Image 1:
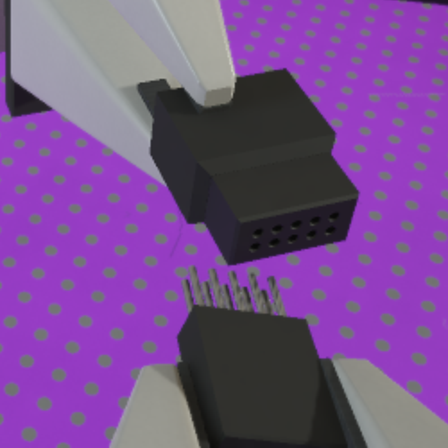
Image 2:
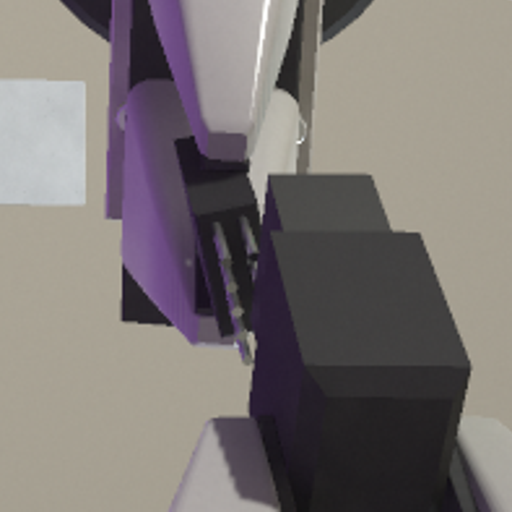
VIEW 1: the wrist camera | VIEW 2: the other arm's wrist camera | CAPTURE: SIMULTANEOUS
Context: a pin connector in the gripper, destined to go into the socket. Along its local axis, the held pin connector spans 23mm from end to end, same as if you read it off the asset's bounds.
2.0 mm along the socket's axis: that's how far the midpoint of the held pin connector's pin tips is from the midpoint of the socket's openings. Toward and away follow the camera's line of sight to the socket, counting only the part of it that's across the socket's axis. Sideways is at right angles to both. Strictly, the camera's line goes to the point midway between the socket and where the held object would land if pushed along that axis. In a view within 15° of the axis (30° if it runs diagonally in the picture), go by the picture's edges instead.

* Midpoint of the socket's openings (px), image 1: (294, 232)
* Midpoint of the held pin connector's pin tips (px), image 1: (227, 280)
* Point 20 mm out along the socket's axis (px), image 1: (386, 373)
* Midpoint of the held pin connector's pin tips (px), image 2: (251, 309)
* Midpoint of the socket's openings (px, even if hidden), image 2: (308, 245)
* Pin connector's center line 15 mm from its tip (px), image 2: (225, 226)
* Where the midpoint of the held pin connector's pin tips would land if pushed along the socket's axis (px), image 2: (254, 325)
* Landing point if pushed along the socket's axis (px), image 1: (221, 267)
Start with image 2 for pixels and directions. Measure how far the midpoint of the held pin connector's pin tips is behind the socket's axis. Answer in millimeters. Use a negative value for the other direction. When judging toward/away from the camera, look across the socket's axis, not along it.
8
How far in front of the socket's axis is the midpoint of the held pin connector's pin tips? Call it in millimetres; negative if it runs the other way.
-8
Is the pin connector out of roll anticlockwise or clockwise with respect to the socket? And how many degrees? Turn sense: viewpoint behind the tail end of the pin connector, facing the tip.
14° clockwise
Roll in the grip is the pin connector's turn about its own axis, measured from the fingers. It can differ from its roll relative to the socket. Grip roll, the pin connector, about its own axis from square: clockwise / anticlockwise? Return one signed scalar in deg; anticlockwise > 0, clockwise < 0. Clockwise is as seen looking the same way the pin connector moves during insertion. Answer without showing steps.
-14
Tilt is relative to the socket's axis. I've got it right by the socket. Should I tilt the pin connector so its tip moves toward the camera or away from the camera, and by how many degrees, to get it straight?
Tip away from the camera, 12°
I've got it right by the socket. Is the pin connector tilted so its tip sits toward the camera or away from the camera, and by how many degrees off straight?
Tip toward the camera, 12°
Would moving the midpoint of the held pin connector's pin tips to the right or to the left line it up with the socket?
Right
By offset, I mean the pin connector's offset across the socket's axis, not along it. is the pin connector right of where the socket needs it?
no
